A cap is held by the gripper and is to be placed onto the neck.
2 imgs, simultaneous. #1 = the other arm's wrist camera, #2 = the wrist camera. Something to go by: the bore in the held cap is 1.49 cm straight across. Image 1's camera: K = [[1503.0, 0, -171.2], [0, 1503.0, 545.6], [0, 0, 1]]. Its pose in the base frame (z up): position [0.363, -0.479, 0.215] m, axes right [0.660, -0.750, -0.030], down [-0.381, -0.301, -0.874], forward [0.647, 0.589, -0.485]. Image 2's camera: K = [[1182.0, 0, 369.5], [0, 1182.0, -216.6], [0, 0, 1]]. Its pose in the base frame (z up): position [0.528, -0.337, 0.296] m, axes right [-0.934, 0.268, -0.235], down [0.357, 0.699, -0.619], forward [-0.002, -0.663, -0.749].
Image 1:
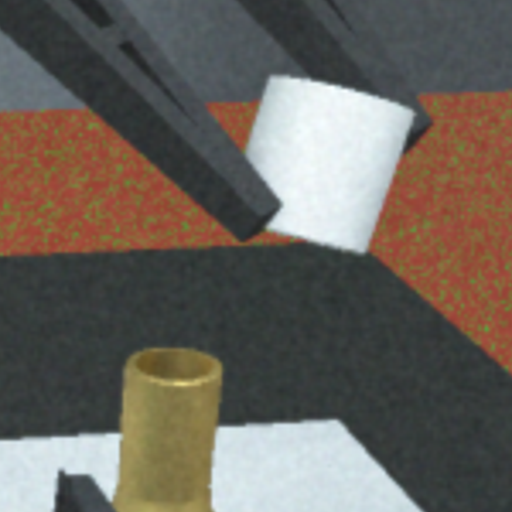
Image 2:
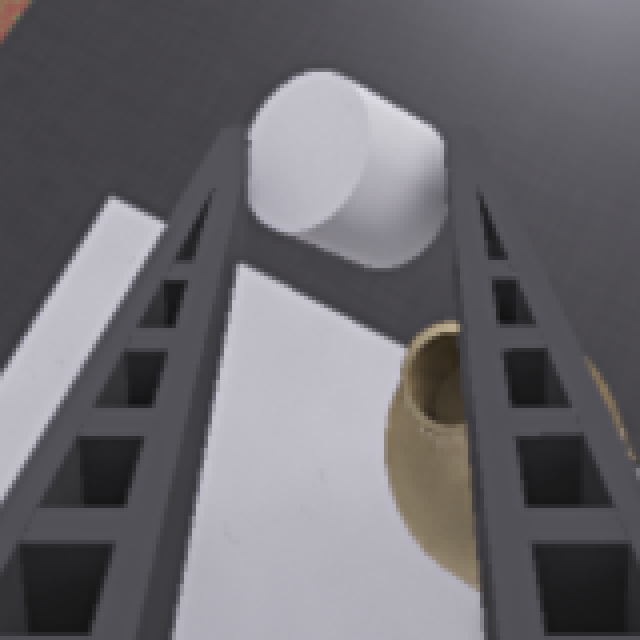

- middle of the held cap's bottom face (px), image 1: [293, 236]
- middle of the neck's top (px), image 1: [174, 364]
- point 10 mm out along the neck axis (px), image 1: [179, 297]
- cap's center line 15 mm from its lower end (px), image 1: [333, 119]
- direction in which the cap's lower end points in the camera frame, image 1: [-0.25, 0.93, 0.26]
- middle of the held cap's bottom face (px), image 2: [391, 191]
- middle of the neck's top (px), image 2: [450, 377]
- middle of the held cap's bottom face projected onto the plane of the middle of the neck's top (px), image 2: [427, 249]
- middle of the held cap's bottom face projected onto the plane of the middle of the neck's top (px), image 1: [273, 397]
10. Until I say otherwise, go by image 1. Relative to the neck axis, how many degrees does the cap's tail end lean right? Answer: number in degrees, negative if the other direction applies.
12
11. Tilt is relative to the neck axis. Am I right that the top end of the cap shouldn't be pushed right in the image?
Yes
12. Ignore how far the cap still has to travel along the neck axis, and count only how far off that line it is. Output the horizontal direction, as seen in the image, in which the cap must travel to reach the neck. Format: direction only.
left
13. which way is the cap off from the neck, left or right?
right
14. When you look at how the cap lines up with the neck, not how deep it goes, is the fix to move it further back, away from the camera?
Yes
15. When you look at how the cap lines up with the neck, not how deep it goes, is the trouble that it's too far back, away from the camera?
No
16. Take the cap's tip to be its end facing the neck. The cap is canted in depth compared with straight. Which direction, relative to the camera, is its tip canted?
Toward the camera
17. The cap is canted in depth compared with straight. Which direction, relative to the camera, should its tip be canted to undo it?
Away from the camera
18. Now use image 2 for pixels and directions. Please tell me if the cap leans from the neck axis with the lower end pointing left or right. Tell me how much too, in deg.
right, 21°
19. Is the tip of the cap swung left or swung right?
It's swung right.
